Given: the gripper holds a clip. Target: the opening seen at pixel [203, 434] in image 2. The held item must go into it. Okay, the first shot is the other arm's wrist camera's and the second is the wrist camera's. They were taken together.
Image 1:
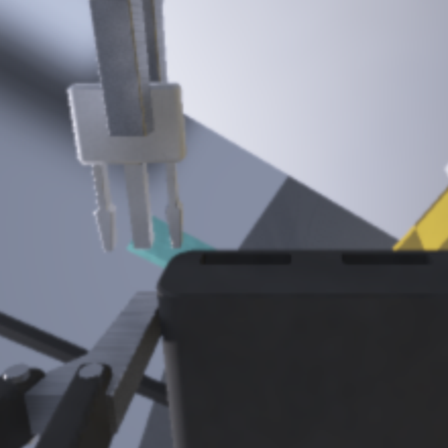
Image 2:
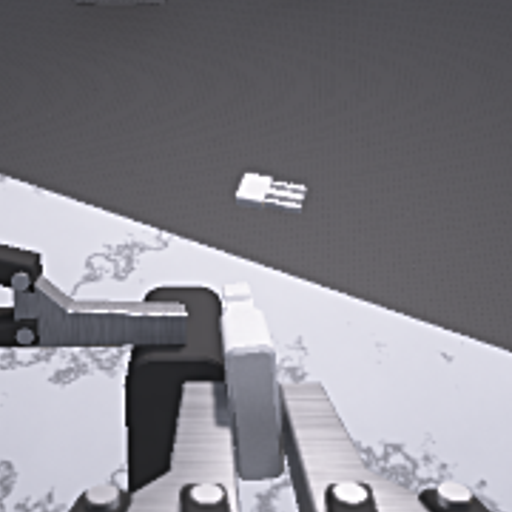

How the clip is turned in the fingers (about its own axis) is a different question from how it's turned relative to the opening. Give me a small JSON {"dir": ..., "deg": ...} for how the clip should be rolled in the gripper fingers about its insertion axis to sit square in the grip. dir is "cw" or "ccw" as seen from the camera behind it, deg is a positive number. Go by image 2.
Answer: {"dir": "cw", "deg": 6}
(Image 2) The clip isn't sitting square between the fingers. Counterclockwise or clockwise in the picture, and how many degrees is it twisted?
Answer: Counterclockwise, 6°
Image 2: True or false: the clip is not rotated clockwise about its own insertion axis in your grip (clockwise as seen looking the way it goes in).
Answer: True
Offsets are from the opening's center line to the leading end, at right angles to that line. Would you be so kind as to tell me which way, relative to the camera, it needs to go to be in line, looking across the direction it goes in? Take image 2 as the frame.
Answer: Away from the camera
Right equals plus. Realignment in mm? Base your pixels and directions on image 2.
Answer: -11.9 mm
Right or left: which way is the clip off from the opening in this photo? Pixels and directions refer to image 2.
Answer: It's off to the right.
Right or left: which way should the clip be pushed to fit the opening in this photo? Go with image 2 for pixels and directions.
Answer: It should be pushed to the left.
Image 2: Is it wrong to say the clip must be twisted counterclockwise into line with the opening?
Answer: Yes
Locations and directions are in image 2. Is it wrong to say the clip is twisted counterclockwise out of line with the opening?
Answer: No
